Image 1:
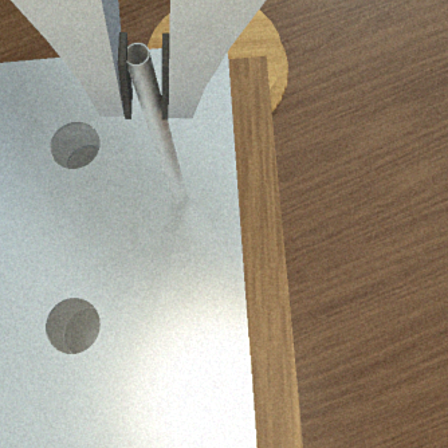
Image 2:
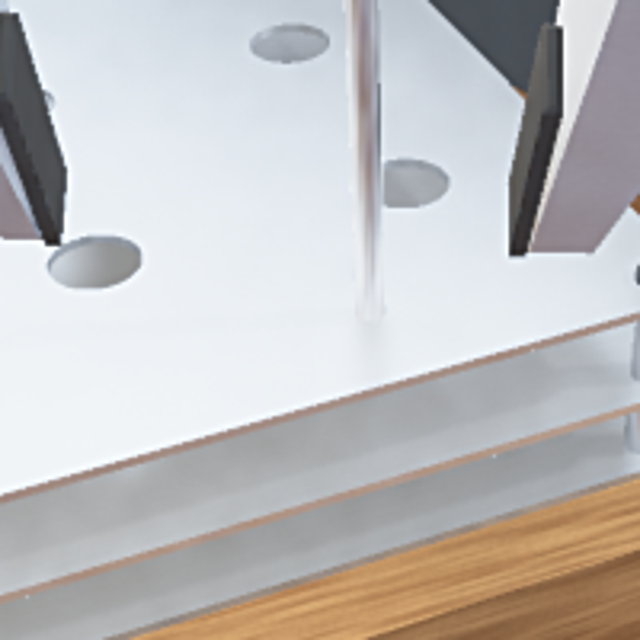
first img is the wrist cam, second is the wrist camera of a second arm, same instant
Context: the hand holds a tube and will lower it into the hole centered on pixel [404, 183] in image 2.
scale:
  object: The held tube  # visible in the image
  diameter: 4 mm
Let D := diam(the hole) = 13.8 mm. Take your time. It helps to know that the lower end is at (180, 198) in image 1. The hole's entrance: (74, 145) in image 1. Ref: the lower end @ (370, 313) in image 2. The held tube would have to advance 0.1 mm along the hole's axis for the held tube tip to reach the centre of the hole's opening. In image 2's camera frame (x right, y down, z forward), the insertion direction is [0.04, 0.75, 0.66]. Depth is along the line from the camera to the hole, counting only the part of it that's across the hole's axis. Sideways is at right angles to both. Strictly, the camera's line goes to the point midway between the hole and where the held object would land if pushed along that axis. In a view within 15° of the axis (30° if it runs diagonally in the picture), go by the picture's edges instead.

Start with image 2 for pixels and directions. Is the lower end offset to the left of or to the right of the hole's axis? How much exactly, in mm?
Left, 5.2 mm

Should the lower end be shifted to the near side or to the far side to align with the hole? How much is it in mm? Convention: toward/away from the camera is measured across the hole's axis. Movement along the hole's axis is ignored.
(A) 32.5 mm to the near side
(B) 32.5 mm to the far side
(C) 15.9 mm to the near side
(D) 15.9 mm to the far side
B

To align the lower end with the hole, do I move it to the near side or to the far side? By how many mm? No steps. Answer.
Far side, 32.5 mm
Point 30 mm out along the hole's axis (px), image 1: (42, 94)
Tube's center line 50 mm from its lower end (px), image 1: (155, 115)
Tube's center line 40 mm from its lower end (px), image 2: (362, 47)
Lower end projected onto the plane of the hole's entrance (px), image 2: (370, 314)
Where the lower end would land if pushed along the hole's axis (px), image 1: (180, 199)

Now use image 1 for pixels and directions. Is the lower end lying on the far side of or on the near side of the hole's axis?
Near side
